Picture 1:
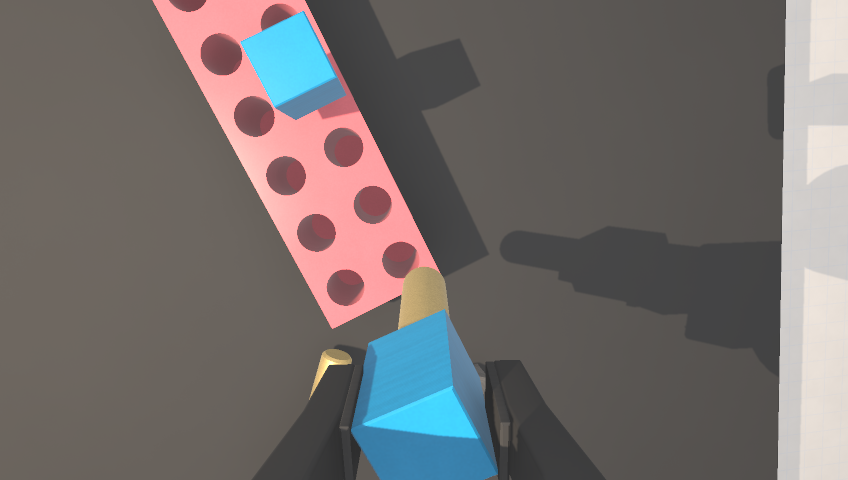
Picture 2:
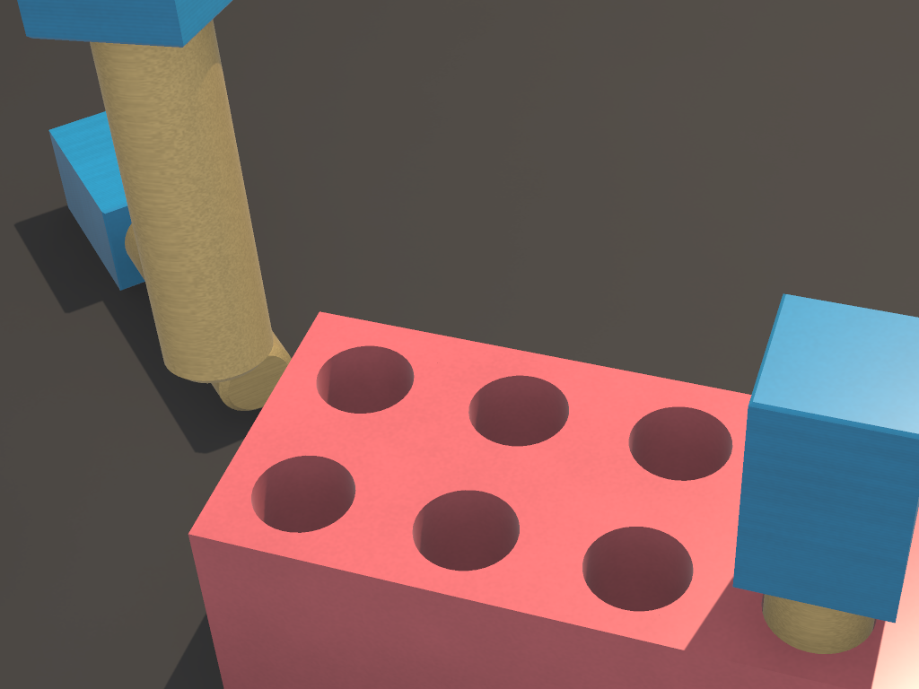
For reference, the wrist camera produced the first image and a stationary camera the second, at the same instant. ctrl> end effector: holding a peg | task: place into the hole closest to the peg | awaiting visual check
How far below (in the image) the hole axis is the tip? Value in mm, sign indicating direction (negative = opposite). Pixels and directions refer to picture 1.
4.2
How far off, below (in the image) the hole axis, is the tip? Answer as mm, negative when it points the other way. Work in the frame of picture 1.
4.2
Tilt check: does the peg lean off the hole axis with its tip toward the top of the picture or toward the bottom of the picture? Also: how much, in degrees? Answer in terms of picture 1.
up, 8 degrees
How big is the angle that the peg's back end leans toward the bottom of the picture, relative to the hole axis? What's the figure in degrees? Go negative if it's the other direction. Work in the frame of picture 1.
8
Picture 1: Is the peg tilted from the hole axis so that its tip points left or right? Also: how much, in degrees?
right, 4 degrees
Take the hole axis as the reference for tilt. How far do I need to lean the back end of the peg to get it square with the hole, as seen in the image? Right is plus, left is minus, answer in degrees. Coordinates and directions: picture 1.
4°
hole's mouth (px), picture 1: [400, 260]
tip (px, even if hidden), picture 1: [424, 285]
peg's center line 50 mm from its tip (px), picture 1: [424, 345]
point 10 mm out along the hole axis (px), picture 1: [401, 264]
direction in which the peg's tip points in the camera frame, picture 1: [0.00, -0.27, 0.96]
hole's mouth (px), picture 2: [303, 493]
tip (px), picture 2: [220, 356]
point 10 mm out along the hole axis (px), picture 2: [296, 452]
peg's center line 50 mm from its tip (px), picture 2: [157, 60]
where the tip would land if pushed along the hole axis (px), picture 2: [249, 508]
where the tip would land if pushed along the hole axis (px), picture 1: [418, 268]
